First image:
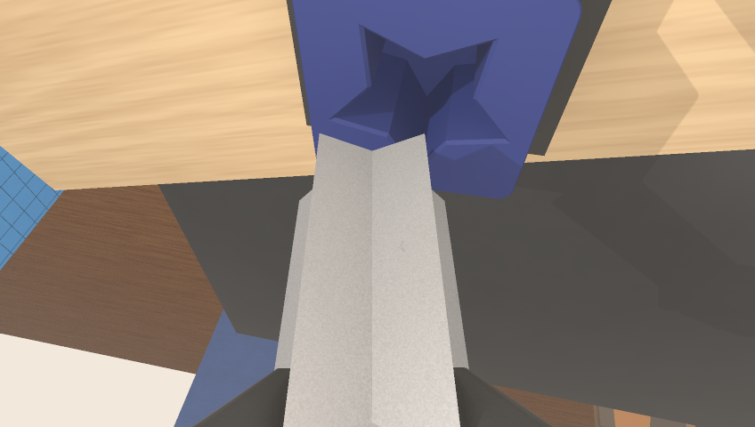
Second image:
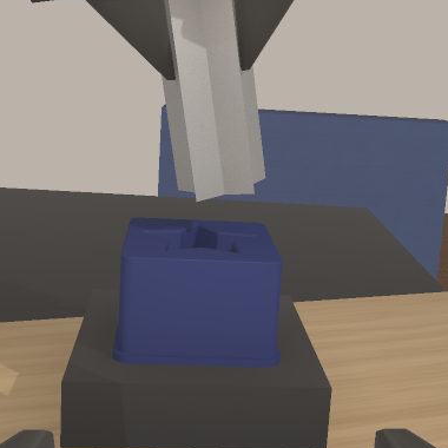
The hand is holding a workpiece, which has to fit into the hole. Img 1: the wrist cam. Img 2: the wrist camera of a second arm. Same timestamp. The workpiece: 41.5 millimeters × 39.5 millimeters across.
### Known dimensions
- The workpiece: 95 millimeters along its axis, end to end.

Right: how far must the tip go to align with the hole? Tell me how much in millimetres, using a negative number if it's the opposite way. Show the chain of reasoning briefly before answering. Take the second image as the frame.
Tip at (222, 187), hole at (200, 237)
Gap along the axis ≈ 21.5 mm
Pushed straight in, it lands at (220, 232)
Its miss has a component of 19.7 px right
Scale that way ≈ 2.18 px/mm
Offset = 19.7 / 2.18 = 9.0 mm
Final answer: -9.0
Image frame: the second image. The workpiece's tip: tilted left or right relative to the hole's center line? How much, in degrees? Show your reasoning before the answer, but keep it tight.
Tip at (222, 187)
50 mm back along its center line: (209, 79)
If it were straight, that would be at (229, 78)
The difference has a component of 20.3 px left
At about 2.24 px/mm, that's 20.3 / 2.24 = 9.1 mm
Its rear end leans asin(9.1 / 50) = 10° that way, so its tip points right
Final answer: 10° right
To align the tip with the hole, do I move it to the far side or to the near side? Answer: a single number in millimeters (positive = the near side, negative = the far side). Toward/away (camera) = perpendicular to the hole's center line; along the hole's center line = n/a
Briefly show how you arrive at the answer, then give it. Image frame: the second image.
The second image: tip at (222, 187), hole at (200, 237)
The first image: tip at (372, 184), hole at (419, 107)
Let g be the gap along the axis, d the offset away from the second image's camera, and s the offset to the right in the second image
s ≈ 9.0 mm
In the second image it looks 23.5 mm out along the axis: 0.97 g + 0.26 d = 23.5
In the first image it looks 22.2 mm out along the axis: 0.63 g + 0.77 d + 0.01 s = 22.2
Solving: g = 21.2 mm, d = 11.4 mm
Final answer: 11.4
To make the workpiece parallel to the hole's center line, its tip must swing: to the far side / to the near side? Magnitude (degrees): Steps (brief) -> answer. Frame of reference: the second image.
If it were straight, the workpiece would be seen about 79° from end-on
It's seen about 75° from end-on
Its rear end leans 79 - 75 = 4° to the near side, so its tip points to the far side
Final answer: 4° to the near side
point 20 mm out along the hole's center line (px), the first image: (410, 158)
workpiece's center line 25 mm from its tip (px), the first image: (372, 259)
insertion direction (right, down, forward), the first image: [0.18, -0.78, 0.59]
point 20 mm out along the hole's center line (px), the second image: (202, 194)
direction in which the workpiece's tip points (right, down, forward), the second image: [0.12, 0.96, 0.25]
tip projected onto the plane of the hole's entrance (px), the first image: (385, 131)
